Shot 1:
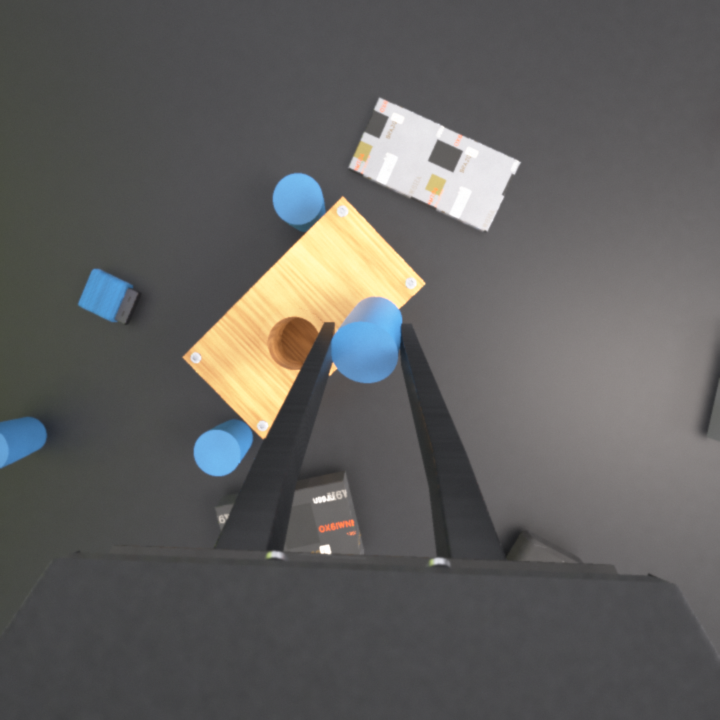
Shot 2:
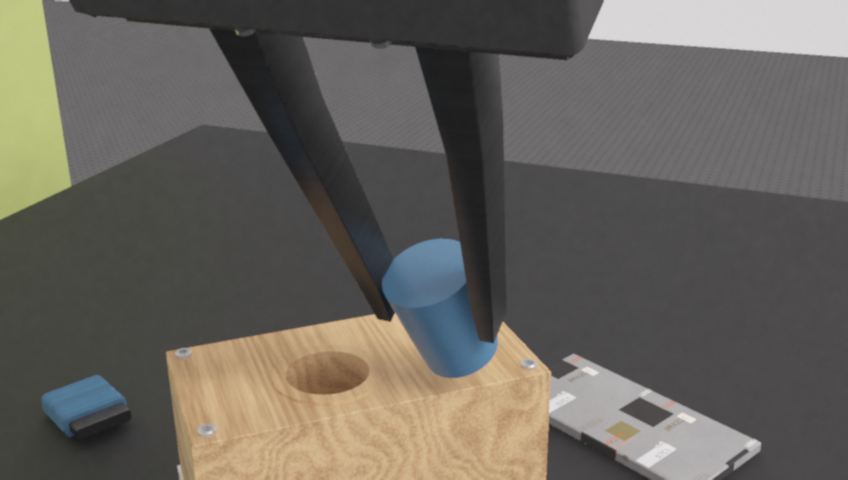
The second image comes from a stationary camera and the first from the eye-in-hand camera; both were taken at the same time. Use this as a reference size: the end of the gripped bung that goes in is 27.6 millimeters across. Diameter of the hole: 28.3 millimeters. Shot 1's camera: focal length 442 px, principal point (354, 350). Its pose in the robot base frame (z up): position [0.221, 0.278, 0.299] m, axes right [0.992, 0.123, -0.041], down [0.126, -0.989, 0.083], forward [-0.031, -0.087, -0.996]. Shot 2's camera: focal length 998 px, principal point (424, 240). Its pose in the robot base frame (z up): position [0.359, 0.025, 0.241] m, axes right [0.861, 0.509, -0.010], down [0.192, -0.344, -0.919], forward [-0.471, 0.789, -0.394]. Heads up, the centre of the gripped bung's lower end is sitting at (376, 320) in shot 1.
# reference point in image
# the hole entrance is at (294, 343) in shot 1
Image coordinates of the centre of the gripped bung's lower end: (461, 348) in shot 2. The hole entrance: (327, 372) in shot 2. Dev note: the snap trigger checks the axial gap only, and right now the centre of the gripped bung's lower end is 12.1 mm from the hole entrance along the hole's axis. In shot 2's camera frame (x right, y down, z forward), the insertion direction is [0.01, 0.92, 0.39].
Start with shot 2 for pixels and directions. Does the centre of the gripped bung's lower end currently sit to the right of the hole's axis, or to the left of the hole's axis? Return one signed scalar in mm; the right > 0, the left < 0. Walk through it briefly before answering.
Leading end at (461, 348), hole at (327, 372)
Gap along the axis ≈ 12.1 mm
Pushed straight in, it lands at (461, 380)
Its miss has a component of 133.2 px to the right
Scale that way ≈ 3.01 px/mm
Offset = 133.2 / 3.01 = 44.3 mm
Answer: 44.3
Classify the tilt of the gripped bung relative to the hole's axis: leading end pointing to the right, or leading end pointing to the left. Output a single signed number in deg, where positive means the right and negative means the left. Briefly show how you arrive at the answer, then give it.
Leading end at (461, 348)
30 mm back along its center line: (432, 284)
If it were straight, that would be at (461, 264)
The difference has a component of 30.5 px to the left
At about 3.22 px/mm, that's 30.5 / 3.22 = 9.5 mm
Its tail end leans asin(9.5 / 30) = 18° that way, so its leading end points to the right
Answer: 18
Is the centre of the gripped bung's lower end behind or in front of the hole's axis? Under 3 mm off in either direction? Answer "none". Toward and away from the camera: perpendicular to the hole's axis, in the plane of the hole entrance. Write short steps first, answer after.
Leading end at (461, 348), hole at (327, 372)
Gap along the axis ≈ 12.1 mm
Pushed straight in, it lands at (461, 380)
Its miss has a component of 12.0 px toward the viewer
Scale that way ≈ 1.56 px/mm
Offset = 12.0 / 1.56 = 7.7 mm
Answer: In front
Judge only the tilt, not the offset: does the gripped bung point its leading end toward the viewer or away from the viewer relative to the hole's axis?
Away
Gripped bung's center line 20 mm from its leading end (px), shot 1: (369, 337)
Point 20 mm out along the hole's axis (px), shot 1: (286, 346)
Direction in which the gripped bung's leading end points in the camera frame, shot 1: [0.20, -0.46, 0.87]
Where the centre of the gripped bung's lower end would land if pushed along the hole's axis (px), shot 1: (376, 319)
